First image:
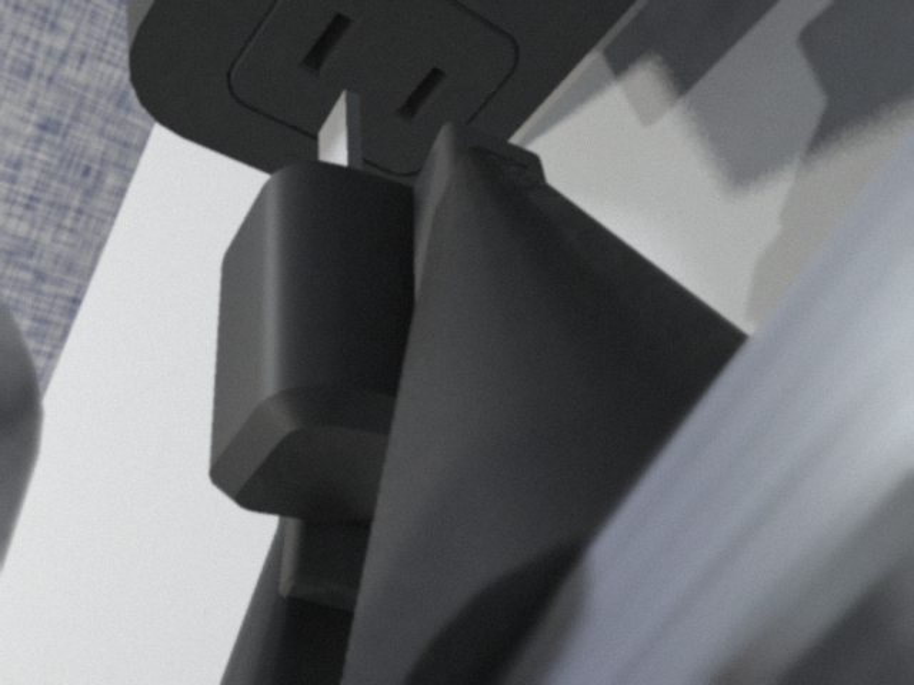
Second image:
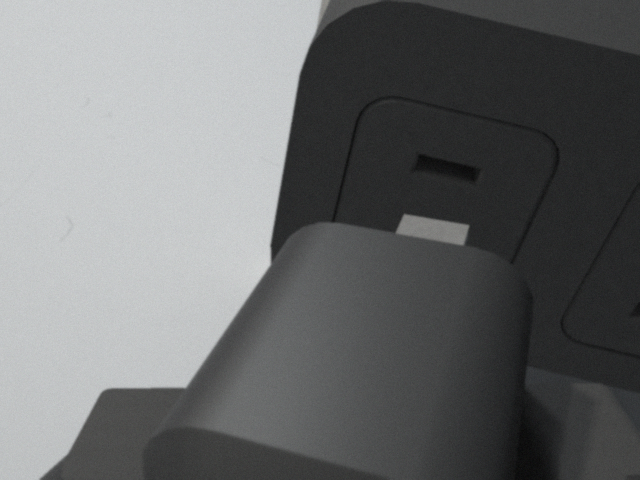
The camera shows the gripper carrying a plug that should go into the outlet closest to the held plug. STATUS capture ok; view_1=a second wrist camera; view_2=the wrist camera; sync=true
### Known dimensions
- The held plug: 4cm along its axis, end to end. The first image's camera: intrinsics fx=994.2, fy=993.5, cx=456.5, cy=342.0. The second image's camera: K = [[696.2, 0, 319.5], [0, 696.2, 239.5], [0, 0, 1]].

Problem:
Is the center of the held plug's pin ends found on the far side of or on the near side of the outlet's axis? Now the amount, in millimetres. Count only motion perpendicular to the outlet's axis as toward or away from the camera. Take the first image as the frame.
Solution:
Near side, 0.2 mm
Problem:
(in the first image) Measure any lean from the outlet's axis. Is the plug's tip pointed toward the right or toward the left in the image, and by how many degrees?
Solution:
Toward the right, 9°
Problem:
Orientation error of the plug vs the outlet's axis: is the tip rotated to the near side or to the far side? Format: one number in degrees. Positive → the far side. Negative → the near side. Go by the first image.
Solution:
-4
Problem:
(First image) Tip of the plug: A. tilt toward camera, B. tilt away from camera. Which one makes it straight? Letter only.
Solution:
B
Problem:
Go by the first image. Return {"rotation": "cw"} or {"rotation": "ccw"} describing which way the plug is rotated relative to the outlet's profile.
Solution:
{"rotation": "ccw"}
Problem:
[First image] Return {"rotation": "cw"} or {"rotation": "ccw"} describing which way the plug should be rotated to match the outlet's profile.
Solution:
{"rotation": "cw"}
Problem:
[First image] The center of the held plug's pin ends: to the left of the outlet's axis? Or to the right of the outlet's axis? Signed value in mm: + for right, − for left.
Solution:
0.1
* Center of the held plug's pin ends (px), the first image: (397,131)
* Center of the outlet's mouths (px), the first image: (377,70)
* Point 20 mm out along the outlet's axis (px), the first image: (415,194)
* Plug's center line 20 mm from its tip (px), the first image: (408,292)
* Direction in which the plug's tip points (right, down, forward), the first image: [-0.08, -0.83, 0.55]
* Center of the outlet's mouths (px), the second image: (431,217)
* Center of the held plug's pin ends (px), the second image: (430,277)
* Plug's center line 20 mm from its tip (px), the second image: (382,417)
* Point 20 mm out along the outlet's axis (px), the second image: (424,342)
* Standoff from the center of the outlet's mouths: 10.8 mm
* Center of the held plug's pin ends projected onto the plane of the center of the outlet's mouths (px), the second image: (433,216)
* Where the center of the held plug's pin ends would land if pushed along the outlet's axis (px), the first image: (377,68)
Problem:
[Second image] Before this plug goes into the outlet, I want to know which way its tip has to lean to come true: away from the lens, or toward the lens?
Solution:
Toward the lens
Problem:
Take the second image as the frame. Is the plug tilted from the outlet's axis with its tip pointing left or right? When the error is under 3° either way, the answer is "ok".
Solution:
Right
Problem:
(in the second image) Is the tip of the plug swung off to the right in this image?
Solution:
Yes.
